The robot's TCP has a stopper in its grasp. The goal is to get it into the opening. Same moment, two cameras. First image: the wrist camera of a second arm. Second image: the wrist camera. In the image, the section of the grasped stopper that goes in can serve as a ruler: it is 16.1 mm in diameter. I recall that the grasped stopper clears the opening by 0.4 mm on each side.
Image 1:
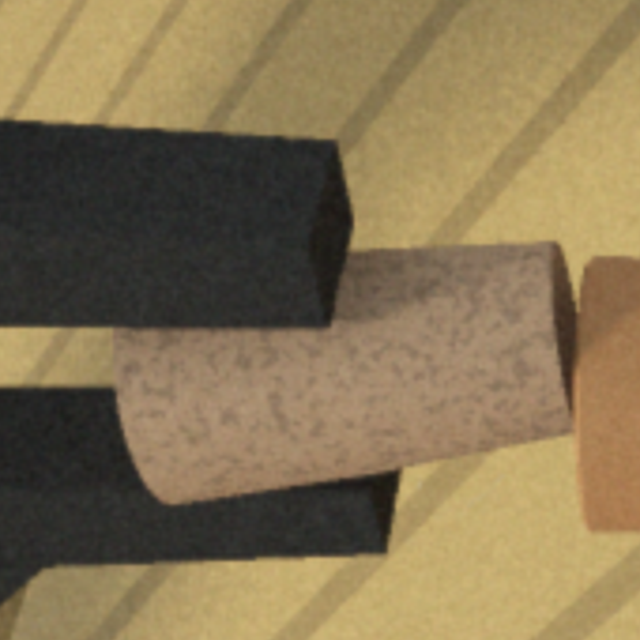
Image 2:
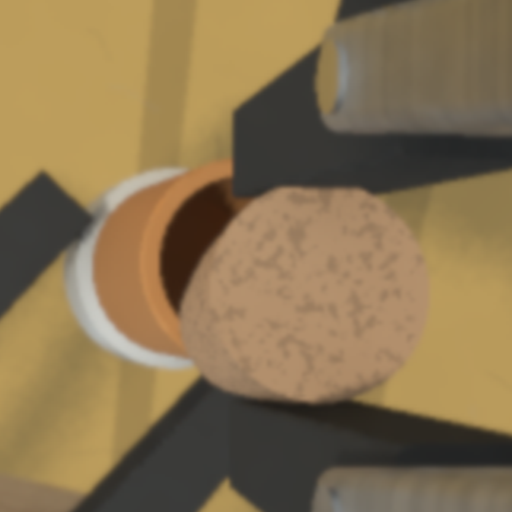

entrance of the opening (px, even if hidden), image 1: x=588, y=394
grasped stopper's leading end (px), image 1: x=568, y=337
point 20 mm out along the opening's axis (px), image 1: x=317, y=393
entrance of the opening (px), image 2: x=245, y=262
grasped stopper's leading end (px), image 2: x=251, y=322
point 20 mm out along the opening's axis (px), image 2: x=305, y=258
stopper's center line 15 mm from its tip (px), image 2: x=282, y=308
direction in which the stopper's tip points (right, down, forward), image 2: [-0.07, 0.10, 0.99]
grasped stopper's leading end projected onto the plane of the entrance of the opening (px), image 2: x=248, y=322
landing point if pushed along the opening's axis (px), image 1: x=583, y=337
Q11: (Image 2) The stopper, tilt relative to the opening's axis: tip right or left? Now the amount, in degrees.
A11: 5 deg right
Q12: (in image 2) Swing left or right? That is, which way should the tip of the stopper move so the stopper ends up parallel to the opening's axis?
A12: left
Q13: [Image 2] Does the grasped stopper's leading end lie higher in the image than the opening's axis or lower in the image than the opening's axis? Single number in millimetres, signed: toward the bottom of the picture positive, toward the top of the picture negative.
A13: 6
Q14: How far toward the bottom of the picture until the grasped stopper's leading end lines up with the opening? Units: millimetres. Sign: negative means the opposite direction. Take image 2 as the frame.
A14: -6
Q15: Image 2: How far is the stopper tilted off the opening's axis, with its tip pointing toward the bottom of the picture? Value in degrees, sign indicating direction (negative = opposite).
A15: 6
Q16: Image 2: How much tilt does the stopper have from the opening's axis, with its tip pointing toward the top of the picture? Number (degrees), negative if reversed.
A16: -6
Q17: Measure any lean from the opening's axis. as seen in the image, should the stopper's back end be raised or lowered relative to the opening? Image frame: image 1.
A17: it should be raised.
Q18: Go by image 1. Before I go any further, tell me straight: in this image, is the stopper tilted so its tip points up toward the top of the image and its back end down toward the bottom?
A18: Yes
